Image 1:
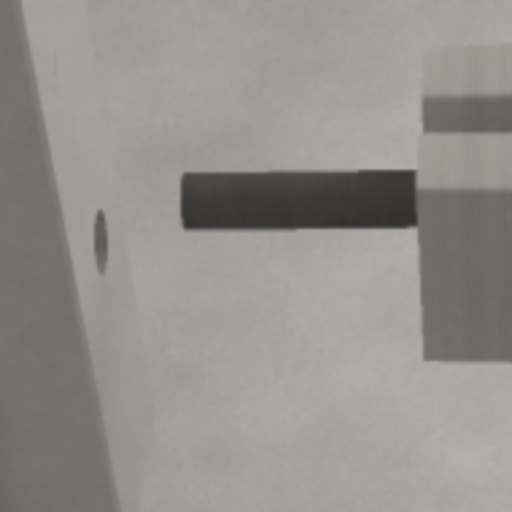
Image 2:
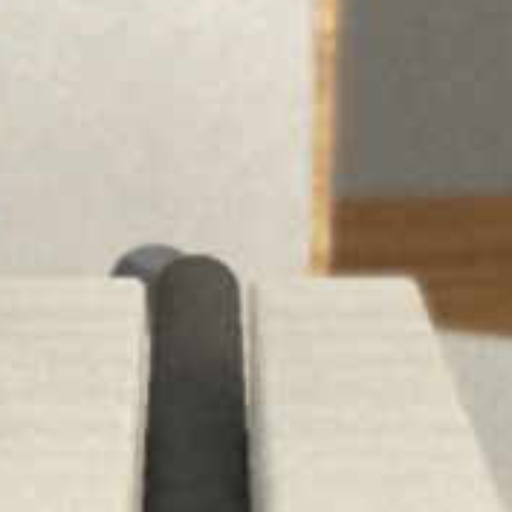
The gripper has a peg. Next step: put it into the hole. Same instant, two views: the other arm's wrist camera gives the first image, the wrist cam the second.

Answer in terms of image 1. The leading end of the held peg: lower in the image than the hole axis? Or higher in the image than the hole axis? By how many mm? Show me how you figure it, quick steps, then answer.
Tip at (184, 202), hole at (101, 242)
Gap along the axis ≈ 9.2 mm
Pushed straight in, it lands at (101, 203)
Its miss has a component of 39.6 px toward the top of the picture
Scale that way ≈ 9.28 px/mm
Offset = 39.6 / 9.28 = 4.3 mm
=> Higher, 4.3 mm

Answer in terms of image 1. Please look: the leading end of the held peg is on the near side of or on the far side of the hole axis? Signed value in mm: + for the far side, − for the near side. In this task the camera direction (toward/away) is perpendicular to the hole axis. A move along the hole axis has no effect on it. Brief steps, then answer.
Image 1: tip at (184, 202), hole at (101, 242)
Image 2: tip at (196, 295), hole at (155, 289)
Let g be the gap along the axis, d the offset away from image 1's camera, and s the offset downward in image 1
s ≈ -4.3 mm
In image 1 it looks 9.1 mm out along the axis: 0.98 g + 0.2 d = 9.1
In image 2 it looks 2.9 mm across the axis (right is positive): 0.82 d - 0.57 s = 2.9
Solving: g = 9.2 mm, d = 0.5 mm
=> 0.5

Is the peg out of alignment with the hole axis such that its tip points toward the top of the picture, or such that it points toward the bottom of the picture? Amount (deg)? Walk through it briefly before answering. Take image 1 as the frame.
Tip at (184, 202)
20 mm back along its center line: (369, 199)
If it were straight, that would be at (369, 199)
The difference has a component of 0.0 px toward the bottom of the picture
At about 9.42 px/mm, that's 0.0 / 9.42 = 0.0 mm
Its rear end leans asin(0.0 / 20) = 0° that way
=> 0°
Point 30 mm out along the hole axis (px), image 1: (376, 239)
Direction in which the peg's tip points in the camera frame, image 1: [-1.00, 0.00, 0.10]
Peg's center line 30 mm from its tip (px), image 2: (196, 485)
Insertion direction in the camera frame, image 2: [0.00, -0.18, 0.98]
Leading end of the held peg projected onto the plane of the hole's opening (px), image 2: (196, 251)

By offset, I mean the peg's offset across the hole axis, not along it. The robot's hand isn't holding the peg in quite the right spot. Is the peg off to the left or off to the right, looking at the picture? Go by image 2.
It's off to the right.
